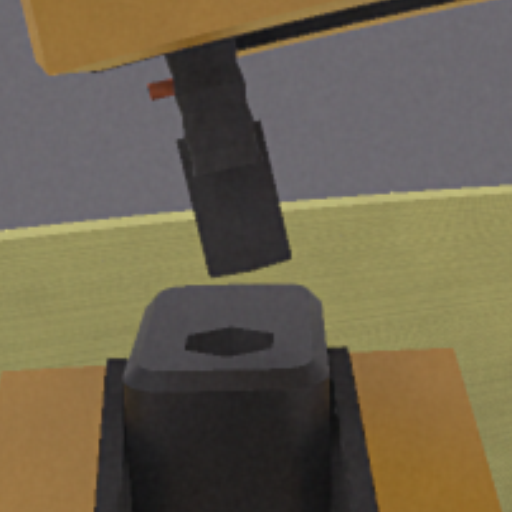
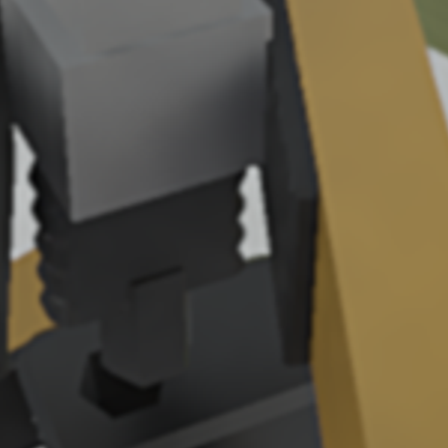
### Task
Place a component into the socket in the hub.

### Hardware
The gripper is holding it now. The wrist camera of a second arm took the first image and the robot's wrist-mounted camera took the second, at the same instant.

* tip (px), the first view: [250, 266]
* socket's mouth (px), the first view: [229, 341]
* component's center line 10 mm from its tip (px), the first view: [221, 147]
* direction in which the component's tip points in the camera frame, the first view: [0.22, 0.94, 0.27]
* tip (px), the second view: [146, 354]
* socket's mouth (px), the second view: [122, 378]
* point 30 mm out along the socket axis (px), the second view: [76, 169]
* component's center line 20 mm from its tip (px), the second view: [138, 166]
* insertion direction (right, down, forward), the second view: [0.08, 0.60, 0.80]
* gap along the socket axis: 5.6 mm
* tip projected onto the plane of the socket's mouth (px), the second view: [153, 387]
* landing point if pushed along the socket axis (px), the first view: [252, 333]
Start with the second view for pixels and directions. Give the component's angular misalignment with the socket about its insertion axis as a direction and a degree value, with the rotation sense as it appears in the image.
anticlockwise 5 deg
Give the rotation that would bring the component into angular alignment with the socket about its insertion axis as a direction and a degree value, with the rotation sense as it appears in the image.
clockwise 5 deg
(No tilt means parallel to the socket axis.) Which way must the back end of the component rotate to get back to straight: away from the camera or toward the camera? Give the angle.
Toward the camera, 13°
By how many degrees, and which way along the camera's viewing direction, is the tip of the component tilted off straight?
13° toward the camera
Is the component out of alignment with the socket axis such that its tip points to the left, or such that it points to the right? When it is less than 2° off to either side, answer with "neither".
left
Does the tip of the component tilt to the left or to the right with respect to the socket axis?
left
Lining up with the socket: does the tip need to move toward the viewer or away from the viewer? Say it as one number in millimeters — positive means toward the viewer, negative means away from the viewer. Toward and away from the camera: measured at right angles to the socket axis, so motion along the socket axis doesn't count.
-1.4
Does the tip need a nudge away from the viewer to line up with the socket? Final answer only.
yes
